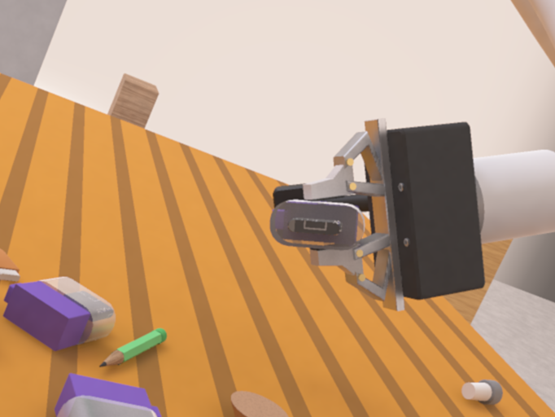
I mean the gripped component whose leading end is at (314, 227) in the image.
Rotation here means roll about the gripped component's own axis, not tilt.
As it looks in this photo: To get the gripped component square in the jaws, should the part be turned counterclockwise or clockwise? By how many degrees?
10 deg counterclockwise
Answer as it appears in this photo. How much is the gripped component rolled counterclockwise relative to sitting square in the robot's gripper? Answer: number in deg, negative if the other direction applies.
-10
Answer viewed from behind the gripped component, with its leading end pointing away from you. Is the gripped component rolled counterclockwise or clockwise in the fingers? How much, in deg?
10 deg counterclockwise
